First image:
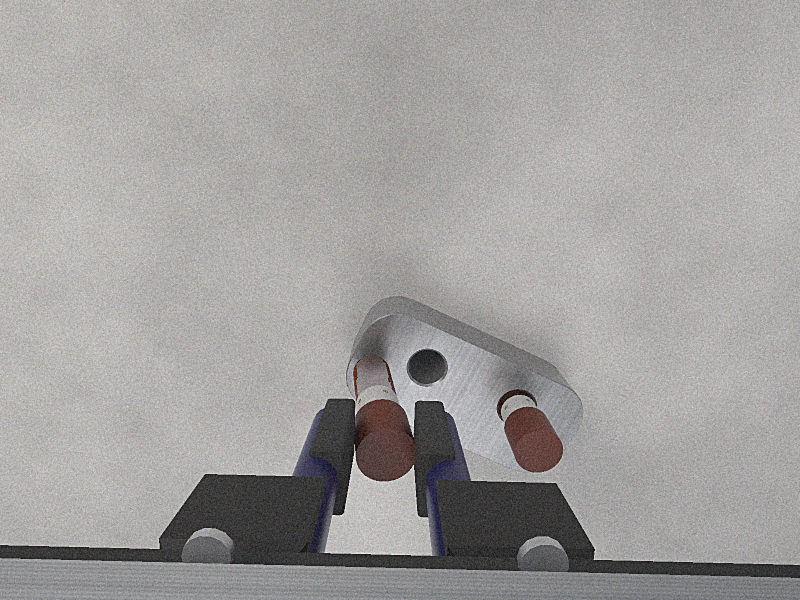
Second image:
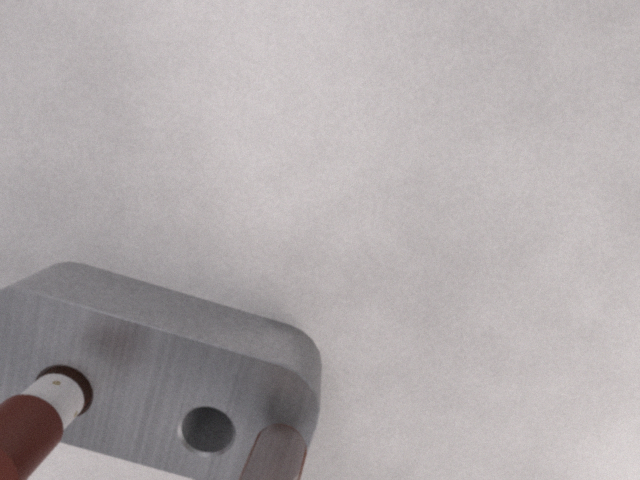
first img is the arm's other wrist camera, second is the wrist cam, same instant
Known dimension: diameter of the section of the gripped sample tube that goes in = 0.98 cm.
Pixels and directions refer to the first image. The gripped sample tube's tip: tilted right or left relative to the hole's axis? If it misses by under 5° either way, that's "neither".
Left
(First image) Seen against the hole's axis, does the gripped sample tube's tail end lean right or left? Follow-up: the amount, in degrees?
7.4° right
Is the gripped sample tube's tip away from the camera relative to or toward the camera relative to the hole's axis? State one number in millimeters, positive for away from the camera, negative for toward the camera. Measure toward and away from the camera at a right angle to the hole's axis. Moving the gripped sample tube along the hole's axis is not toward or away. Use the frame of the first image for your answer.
-1.4
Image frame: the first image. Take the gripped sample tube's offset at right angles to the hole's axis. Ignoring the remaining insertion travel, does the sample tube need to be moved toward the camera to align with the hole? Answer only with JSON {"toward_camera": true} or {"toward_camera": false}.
{"toward_camera": false}
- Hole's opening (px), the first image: (427, 367)
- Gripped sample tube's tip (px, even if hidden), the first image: (371, 370)
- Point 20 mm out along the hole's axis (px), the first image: (432, 403)
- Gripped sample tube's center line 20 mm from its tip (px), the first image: (377, 408)
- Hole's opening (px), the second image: (206, 431)
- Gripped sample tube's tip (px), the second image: (282, 444)
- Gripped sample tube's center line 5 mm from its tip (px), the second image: (275, 463)
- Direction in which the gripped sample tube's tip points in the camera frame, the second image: [0.15, -0.24, 0.96]
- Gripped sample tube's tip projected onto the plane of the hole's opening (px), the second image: (284, 428)
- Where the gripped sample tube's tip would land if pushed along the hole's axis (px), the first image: (372, 364)
